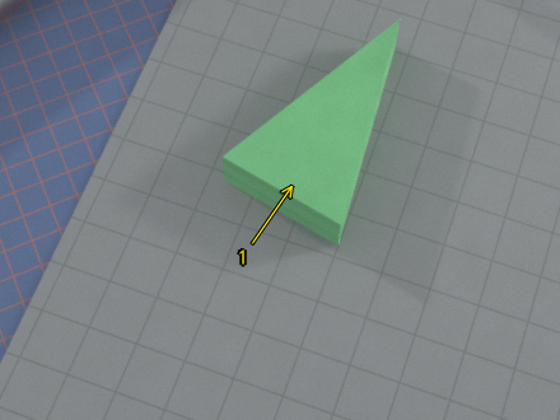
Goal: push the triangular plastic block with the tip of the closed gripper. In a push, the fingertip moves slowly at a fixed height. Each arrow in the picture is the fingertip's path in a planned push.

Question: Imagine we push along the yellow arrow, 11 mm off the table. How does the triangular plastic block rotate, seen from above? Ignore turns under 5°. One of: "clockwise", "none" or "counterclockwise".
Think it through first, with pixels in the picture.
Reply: The push goes from [252, 243] to [291, 186].
In the picture, it goes mostly up.
The center of mass is at [321, 142].
The push's line passes through the center of mass.
Pushing up, through the center of mass, slides it with almost no turn.
Answer: none
